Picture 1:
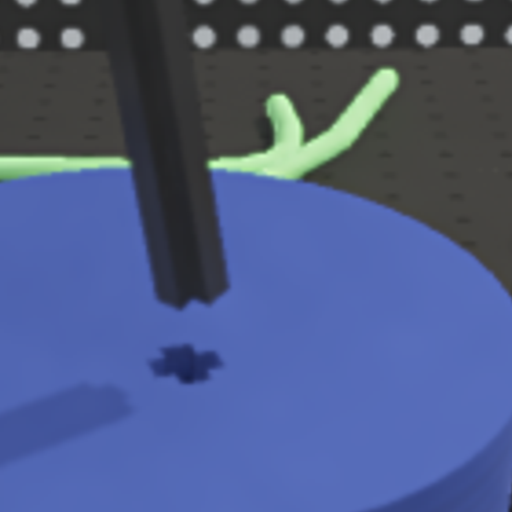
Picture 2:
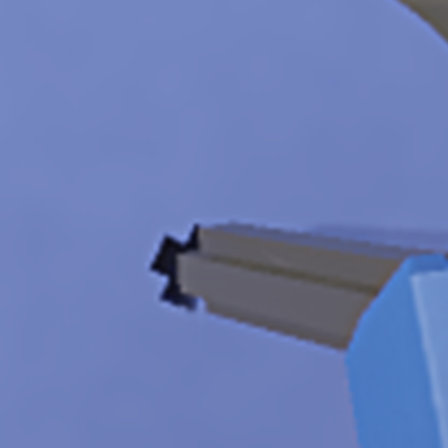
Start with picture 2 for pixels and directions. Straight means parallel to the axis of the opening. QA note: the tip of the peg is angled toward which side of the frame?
Left
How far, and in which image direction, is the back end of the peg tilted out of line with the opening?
13° to the right
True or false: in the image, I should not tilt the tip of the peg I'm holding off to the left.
True
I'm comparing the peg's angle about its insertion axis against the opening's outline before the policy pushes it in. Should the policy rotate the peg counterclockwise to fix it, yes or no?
No.
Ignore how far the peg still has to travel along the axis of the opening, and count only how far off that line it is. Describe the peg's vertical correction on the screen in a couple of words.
Move it down
